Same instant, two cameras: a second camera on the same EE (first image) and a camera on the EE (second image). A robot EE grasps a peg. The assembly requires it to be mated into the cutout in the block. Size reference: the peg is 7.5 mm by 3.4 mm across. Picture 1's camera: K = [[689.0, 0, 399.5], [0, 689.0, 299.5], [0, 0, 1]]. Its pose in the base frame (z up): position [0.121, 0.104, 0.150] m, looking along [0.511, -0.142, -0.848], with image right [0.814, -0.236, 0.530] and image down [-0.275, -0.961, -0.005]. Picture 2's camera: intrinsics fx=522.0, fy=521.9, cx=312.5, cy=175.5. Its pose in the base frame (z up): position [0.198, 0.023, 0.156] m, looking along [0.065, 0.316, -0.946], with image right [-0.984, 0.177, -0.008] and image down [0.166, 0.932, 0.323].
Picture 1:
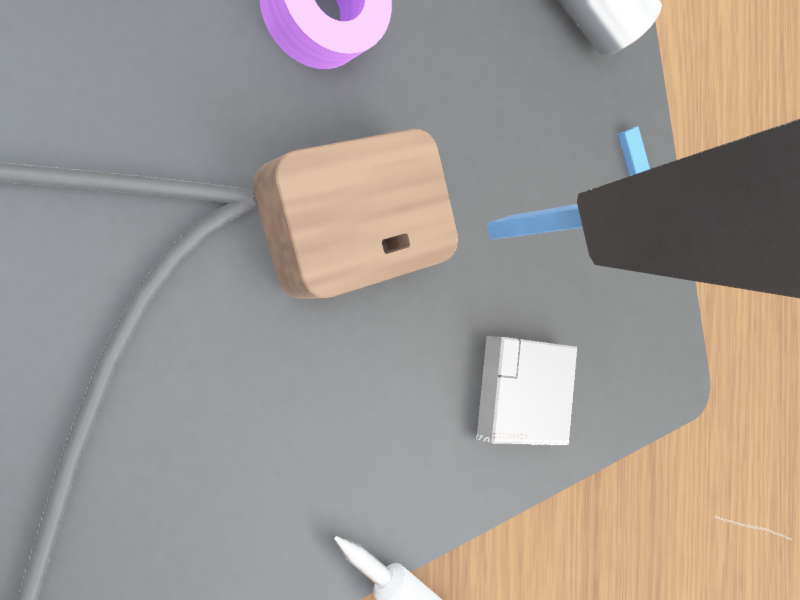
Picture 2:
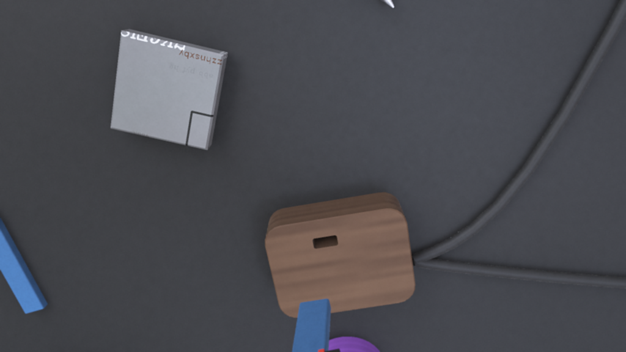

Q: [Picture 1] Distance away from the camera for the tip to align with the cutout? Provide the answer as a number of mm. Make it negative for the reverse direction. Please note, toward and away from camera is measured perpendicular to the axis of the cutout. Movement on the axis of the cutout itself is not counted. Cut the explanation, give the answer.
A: -3

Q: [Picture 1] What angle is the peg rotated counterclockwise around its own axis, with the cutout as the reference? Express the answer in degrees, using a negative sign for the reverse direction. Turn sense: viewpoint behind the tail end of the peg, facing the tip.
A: 2

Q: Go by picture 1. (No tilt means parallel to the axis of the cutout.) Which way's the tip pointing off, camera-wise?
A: Toward the camera.

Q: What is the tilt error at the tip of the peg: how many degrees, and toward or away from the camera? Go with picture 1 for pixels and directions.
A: 3° toward the camera
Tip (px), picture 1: (501, 227)
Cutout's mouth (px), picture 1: (396, 243)
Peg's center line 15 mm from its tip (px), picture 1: (559, 218)
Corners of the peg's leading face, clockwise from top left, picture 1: (486, 223), (512, 214), (516, 230), (490, 240)
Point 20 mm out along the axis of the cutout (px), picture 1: (445, 236)
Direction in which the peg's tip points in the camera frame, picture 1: [-0.58, 0.02, 0.82]
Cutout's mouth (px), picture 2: (325, 242)
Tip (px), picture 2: (315, 306)
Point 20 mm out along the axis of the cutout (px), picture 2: (326, 274)
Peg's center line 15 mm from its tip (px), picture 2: (311, 344)
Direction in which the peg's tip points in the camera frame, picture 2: [0.07, -0.33, 0.94]
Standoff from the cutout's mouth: 35 mm
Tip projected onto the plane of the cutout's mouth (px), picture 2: (315, 243)
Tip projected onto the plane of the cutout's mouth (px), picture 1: (406, 241)
